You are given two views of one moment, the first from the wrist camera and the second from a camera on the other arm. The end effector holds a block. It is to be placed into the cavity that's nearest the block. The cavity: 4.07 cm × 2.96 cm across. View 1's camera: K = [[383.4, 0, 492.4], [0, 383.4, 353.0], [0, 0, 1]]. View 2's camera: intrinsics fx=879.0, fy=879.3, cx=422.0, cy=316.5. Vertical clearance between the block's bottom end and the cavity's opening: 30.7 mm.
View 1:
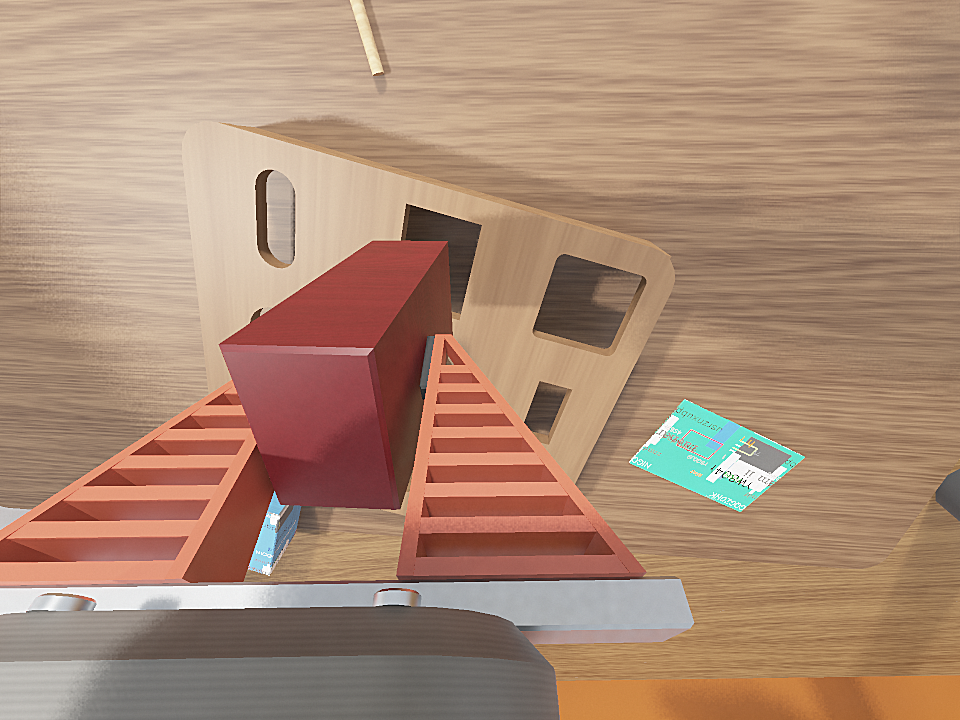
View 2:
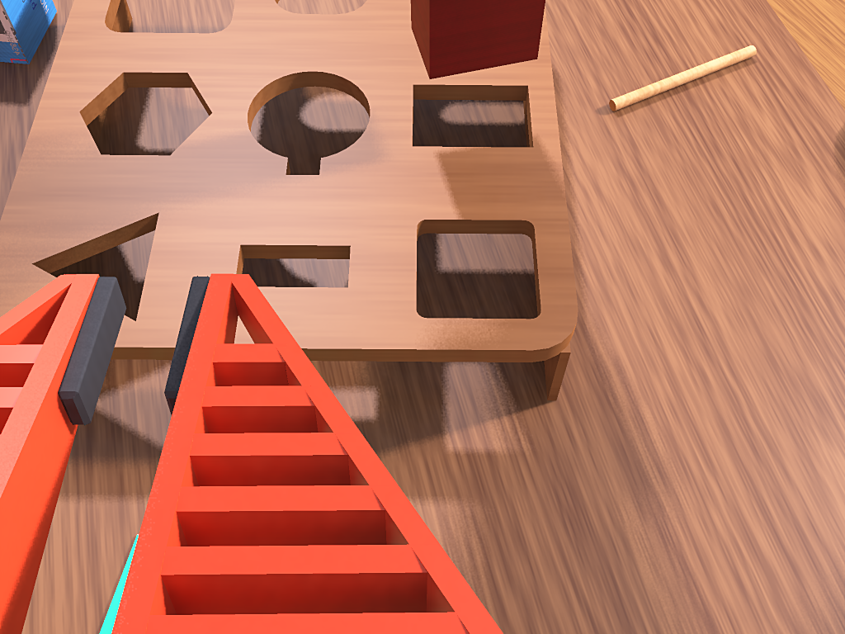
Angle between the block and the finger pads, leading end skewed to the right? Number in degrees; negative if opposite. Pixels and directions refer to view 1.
4
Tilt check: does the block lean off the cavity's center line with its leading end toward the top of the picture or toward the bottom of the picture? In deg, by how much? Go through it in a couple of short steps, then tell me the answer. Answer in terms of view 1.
Leading end at (416, 292)
50 mm back along its center line: (364, 370)
If it were straight, that would be at (357, 365)
The difference has a component of 4.7 px toward the bottom of the picture
At about 4.06 px/mm, that's 4.7 / 4.06 = 1.2 mm
Its back end leans asin(1.2 / 50) = 1° that way, so its leading end points toward the top of the picture
Answer: up, 1 degree
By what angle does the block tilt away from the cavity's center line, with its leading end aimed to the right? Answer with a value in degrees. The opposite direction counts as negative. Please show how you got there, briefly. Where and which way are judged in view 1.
Leading end at (416, 292)
50 mm back along its center line: (364, 370)
If it were straight, that would be at (357, 365)
The difference has a component of 6.3 px to the right
At about 4.46 px/mm, that's 6.3 / 4.46 = 1.4 mm
Its back end leans asin(1.4 / 50) = 2° that way, so its leading end points to the left
Answer: -2
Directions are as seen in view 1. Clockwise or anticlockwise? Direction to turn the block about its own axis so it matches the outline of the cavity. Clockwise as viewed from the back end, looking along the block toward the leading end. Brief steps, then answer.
Across its leading end, its midline runs from (383, 292) to (448, 293)
Matched to the cavity, that would run from (383, 284) to (448, 301)
So it's rolled about 14° anticlockwise
Answer: clockwise
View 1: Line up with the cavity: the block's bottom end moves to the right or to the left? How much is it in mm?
left, 0.4 mm
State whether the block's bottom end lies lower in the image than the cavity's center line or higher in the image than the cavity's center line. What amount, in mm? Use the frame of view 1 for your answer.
lower, 1.3 mm
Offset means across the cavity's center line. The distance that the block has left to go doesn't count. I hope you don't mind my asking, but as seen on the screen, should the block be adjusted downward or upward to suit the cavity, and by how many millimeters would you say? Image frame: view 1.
Upward, 1.3 mm
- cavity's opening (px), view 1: (434, 265)
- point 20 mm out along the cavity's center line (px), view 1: (422, 279)
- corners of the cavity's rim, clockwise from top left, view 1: (406, 203), (482, 225), (459, 320), (391, 302)
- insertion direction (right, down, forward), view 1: [0.08, -0.46, 0.89]
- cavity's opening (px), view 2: (471, 115)
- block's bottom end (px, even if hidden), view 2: (473, 45)
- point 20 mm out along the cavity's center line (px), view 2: (475, 70)
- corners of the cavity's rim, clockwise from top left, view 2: (413, 84), (528, 85), (533, 147), (412, 146)
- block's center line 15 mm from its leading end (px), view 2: (475, 6)
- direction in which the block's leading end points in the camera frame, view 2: [0.01, 0.51, 0.86]
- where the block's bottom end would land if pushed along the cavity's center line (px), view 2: (468, 116)
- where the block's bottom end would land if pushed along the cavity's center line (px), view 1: (435, 268)
